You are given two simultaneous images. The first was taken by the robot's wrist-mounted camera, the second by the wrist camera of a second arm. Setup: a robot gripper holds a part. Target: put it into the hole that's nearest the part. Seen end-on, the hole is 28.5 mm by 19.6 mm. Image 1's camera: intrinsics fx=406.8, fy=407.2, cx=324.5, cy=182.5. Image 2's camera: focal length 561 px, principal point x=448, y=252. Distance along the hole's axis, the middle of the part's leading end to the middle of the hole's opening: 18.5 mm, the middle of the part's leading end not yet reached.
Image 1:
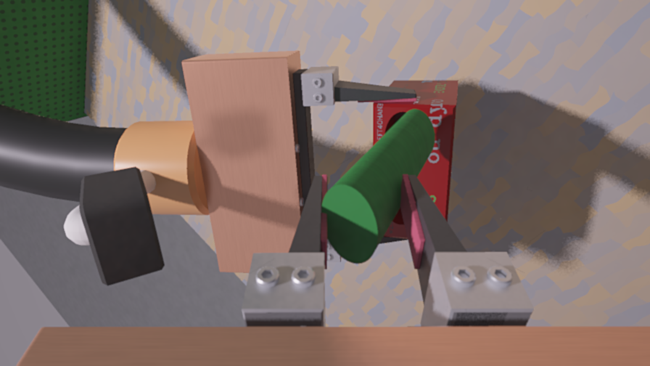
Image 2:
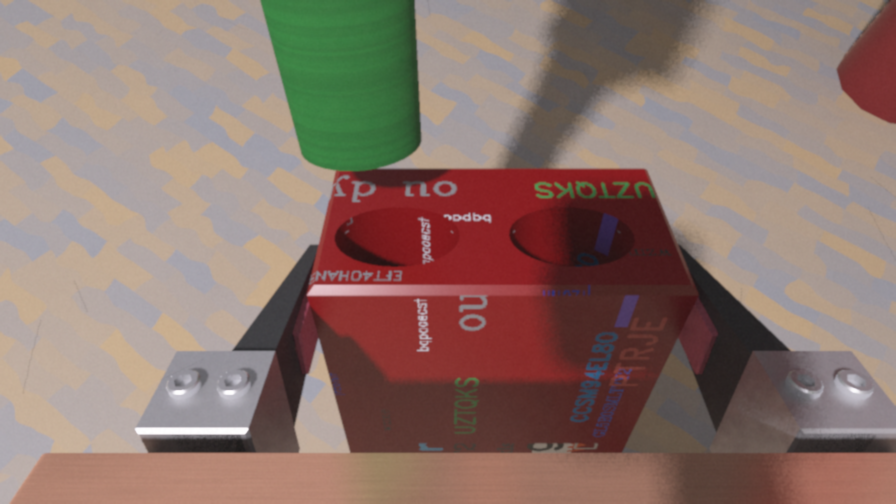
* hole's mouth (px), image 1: x=402, y=137
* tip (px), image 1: x=417, y=135
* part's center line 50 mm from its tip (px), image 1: x=390, y=171
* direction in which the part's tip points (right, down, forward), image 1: [0.40, -0.38, 0.84]
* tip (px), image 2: x=361, y=143
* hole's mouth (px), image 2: x=397, y=235
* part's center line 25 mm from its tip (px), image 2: x=344, y=35
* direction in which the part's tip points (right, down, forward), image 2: [0.00, 0.63, 0.78]
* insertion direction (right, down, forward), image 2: [0.00, 0.70, 0.71]
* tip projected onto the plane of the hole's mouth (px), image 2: x=370, y=208
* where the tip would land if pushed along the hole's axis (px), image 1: x=420, y=125

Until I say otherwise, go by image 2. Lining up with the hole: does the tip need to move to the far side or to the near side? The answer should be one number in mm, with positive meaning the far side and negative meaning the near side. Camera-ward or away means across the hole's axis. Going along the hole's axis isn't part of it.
-10.3

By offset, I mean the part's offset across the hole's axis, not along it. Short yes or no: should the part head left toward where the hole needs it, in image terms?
No

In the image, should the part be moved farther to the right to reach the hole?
Yes

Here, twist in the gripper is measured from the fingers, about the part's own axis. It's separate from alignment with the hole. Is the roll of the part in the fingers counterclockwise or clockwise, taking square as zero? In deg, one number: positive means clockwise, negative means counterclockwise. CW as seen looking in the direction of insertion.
-11.9

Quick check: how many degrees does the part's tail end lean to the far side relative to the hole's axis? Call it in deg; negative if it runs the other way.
-5.9

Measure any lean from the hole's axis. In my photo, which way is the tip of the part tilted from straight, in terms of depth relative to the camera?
Away from the camera

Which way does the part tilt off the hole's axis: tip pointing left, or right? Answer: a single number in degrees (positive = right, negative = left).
1.0

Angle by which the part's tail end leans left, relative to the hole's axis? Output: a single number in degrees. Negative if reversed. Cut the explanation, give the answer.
1.0

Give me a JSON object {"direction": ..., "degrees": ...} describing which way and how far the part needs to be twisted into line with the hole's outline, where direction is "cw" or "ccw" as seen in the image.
{"direction": "cw", "degrees": 9.4}

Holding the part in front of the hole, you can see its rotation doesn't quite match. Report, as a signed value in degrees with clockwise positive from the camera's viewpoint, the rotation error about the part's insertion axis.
-9.4 degrees
